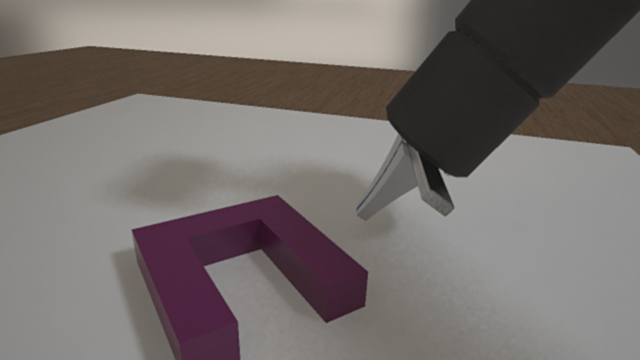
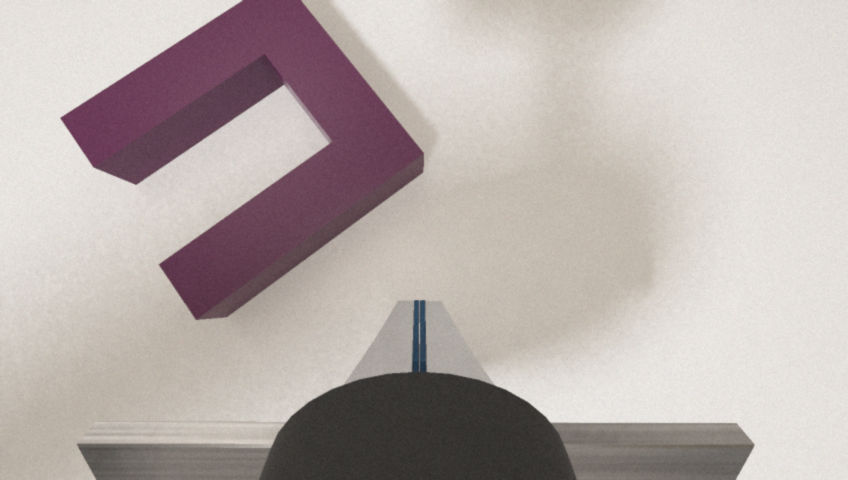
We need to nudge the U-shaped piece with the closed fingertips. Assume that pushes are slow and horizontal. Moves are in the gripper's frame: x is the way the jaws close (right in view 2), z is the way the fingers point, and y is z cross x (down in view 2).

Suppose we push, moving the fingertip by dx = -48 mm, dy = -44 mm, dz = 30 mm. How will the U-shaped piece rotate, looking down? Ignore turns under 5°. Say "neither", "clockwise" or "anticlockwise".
neither

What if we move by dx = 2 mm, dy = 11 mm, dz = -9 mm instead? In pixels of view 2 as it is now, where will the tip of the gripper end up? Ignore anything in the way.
(424, 351)

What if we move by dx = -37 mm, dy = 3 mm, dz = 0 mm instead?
(307, 315)
